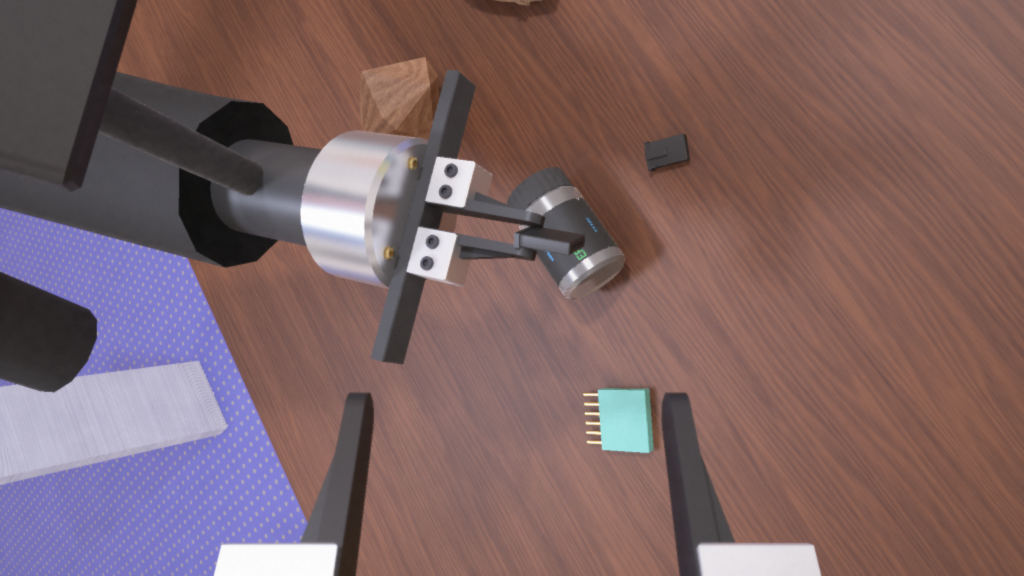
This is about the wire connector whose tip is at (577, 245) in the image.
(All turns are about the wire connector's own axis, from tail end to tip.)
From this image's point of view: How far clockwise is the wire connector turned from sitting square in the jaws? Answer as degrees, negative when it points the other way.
-26

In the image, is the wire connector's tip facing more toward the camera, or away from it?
toward

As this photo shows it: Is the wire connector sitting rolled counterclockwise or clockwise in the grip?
counterclockwise

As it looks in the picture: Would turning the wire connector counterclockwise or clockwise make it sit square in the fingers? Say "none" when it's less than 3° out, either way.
clockwise
